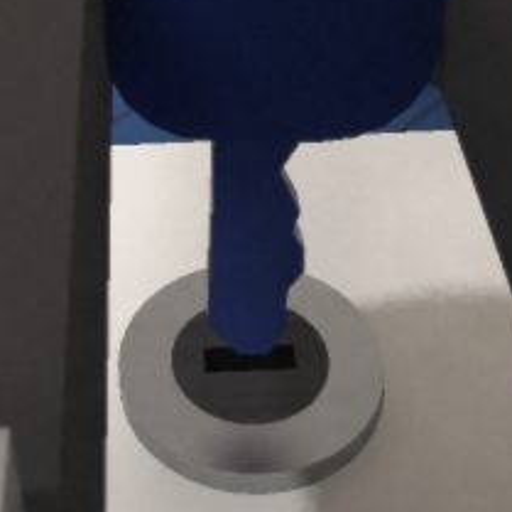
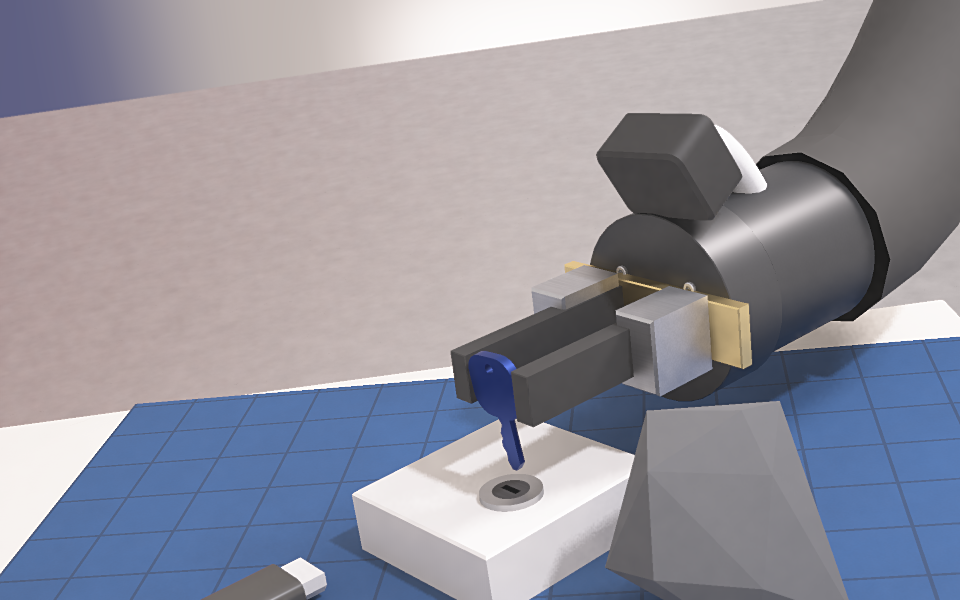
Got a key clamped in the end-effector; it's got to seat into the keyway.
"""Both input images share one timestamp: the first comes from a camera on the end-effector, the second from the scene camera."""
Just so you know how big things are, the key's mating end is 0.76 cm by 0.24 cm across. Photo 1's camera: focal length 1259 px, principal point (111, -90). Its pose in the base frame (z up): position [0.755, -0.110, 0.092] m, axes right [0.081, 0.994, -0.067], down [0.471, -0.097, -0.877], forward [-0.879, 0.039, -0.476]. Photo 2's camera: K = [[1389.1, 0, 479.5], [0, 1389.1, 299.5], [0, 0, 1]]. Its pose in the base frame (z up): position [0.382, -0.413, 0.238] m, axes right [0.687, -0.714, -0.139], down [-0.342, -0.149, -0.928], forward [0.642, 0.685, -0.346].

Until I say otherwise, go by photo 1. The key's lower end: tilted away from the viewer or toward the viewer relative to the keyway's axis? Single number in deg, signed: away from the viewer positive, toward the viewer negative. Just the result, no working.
-4
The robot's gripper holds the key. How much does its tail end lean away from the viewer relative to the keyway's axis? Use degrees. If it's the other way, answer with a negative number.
+4
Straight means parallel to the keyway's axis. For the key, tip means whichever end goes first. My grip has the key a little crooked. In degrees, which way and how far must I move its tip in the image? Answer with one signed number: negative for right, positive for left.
-3°
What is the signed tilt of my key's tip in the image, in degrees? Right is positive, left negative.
-3°
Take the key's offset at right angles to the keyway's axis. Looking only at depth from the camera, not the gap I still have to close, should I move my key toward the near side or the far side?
Toward the far side.
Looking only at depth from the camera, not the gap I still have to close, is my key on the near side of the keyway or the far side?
It's on the near side.
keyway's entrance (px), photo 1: (249, 358)
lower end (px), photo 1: (252, 343)
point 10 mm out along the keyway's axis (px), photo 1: (247, 272)
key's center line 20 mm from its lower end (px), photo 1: (263, 137)
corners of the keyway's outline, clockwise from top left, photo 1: (203, 348), (293, 344), (297, 369), (204, 373)
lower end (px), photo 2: (517, 468)
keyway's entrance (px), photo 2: (510, 489)
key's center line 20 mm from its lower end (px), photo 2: (504, 417)
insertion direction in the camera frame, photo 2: [0.14, 0.93, 0.35]
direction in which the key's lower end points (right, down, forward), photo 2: [0.22, 0.92, 0.33]
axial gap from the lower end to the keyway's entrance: 6.4 mm
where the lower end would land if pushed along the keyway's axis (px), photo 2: (519, 484)
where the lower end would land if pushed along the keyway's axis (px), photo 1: (253, 398)
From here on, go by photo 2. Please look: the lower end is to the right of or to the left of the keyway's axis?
right
